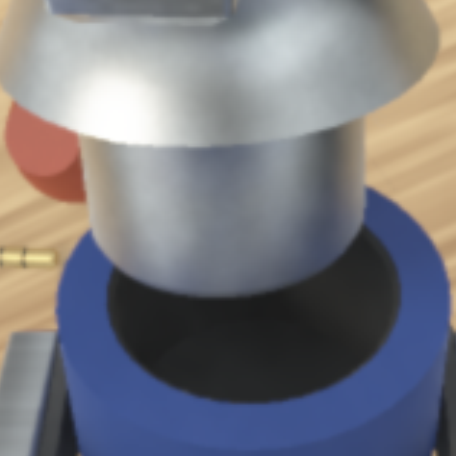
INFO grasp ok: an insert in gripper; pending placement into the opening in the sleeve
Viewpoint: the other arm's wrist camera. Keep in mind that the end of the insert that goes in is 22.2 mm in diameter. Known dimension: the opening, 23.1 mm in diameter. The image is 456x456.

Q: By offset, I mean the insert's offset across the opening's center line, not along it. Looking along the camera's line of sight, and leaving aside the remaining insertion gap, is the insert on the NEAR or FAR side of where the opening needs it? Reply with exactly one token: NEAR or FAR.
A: FAR
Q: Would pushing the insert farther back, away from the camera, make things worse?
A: Yes
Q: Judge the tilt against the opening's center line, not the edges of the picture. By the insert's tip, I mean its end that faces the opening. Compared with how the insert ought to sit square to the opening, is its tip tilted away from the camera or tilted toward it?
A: Toward it
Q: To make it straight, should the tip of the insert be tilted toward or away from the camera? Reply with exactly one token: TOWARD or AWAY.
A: AWAY
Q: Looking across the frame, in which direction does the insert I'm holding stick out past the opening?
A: To the left.
